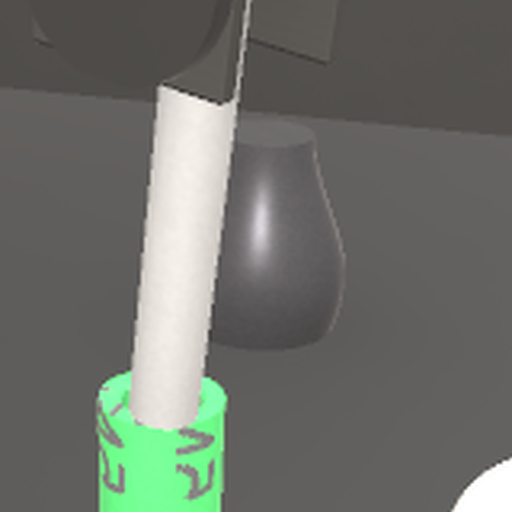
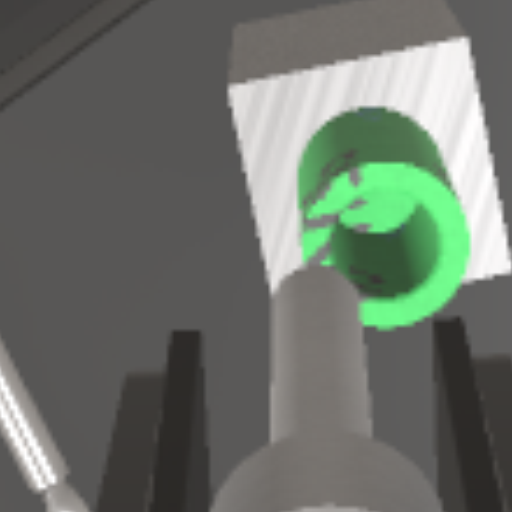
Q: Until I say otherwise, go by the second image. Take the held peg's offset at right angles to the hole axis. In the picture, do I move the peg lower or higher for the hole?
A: Move it higher in the picture.
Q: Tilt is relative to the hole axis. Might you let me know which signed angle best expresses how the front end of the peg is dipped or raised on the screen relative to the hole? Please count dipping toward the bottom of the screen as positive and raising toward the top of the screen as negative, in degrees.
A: -6°
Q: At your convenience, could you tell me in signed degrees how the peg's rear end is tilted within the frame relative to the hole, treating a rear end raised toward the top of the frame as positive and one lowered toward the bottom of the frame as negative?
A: -6°
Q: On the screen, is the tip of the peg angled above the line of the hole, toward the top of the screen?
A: Yes
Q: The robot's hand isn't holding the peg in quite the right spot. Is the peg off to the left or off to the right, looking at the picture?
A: It's off to the left.
